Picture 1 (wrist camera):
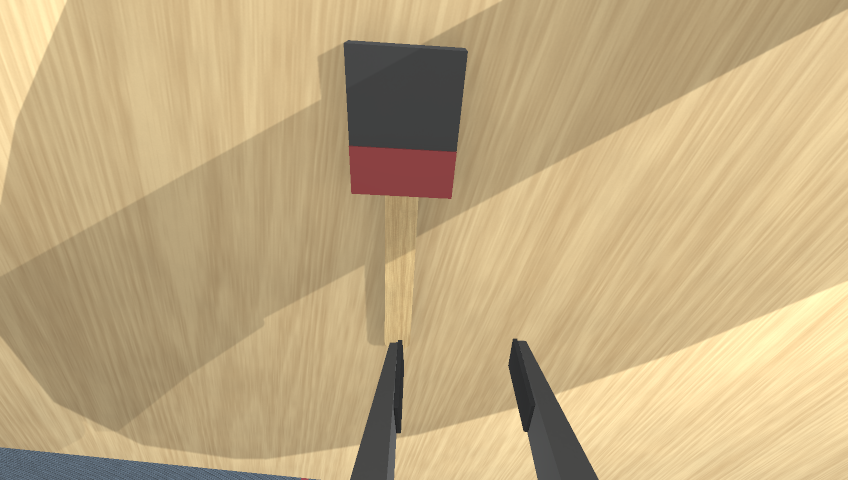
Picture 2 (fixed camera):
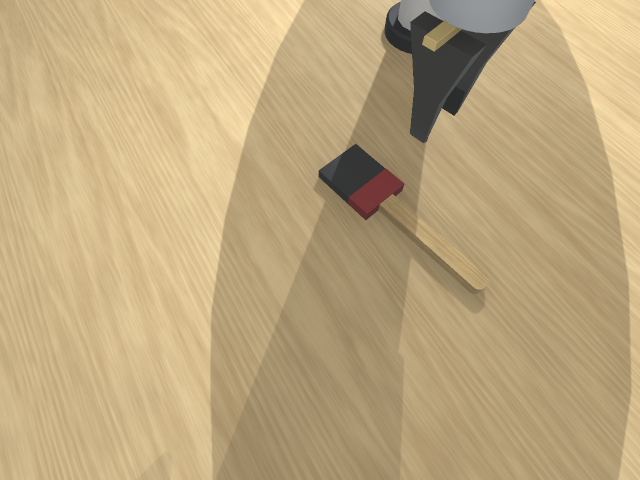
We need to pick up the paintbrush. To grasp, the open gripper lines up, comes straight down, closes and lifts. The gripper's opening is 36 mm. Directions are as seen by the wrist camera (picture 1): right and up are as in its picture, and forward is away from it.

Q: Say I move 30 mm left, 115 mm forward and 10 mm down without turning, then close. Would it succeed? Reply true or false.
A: false
